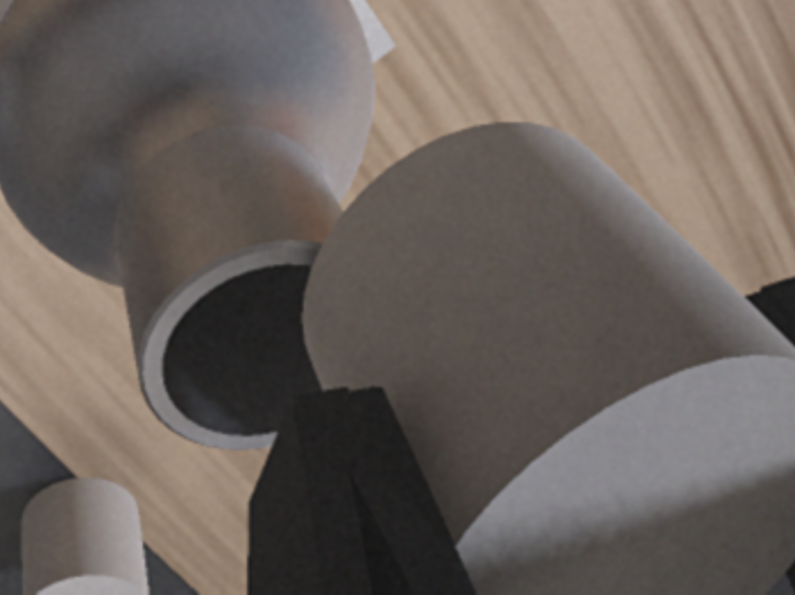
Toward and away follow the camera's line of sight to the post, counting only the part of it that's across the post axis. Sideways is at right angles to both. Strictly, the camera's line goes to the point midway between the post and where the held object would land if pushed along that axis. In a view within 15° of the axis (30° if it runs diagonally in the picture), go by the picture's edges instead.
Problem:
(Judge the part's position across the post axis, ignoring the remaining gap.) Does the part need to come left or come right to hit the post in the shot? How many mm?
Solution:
Left, 15 mm

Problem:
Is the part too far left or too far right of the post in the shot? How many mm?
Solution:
Right, 15 mm
